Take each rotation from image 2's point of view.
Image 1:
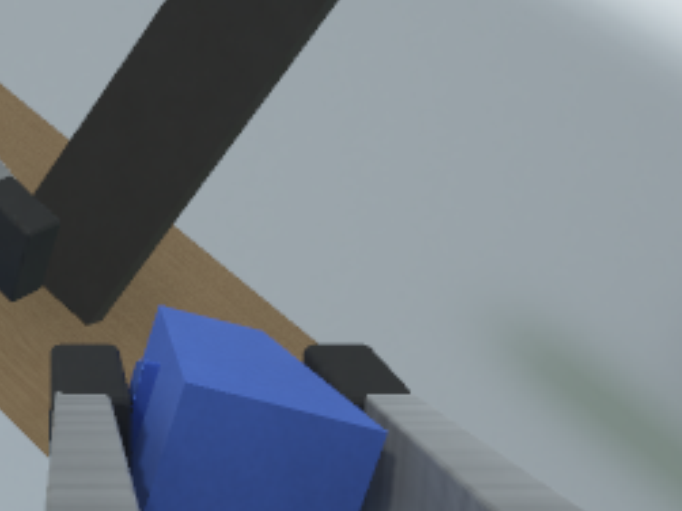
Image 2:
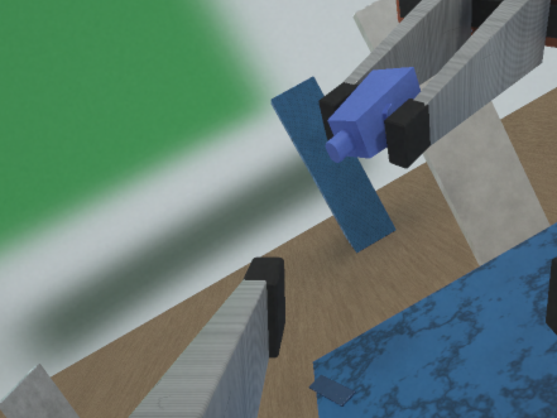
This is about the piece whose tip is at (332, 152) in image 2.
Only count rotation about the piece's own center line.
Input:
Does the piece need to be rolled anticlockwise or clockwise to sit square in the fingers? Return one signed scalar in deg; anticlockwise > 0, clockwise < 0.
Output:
-14.9
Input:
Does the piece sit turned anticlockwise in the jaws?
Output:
Yes
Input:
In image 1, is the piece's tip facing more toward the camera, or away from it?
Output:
Away
